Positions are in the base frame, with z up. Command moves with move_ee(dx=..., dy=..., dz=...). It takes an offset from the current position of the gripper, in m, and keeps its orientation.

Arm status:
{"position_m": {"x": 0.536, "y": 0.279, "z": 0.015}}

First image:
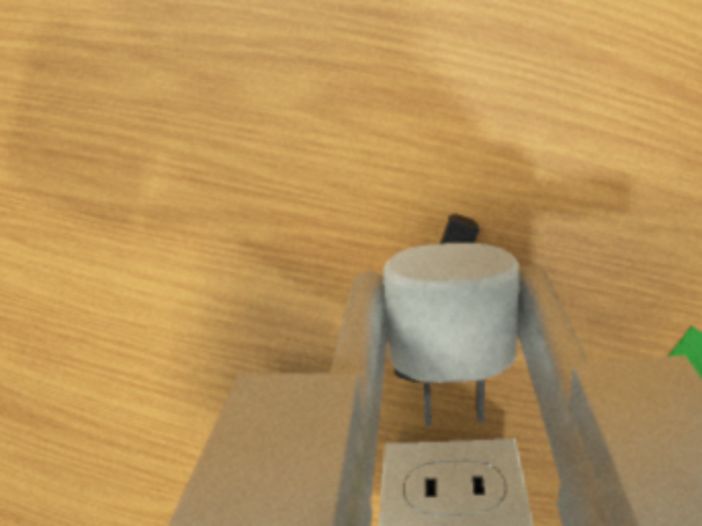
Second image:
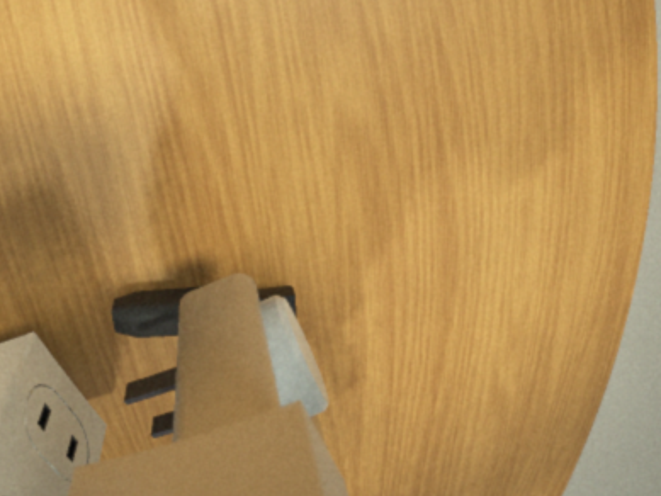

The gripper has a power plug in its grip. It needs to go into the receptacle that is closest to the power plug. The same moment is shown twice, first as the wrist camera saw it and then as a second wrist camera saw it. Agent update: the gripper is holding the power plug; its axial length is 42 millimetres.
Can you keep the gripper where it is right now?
move_ee(dx=0.000, dy=0.000, dz=0.000)
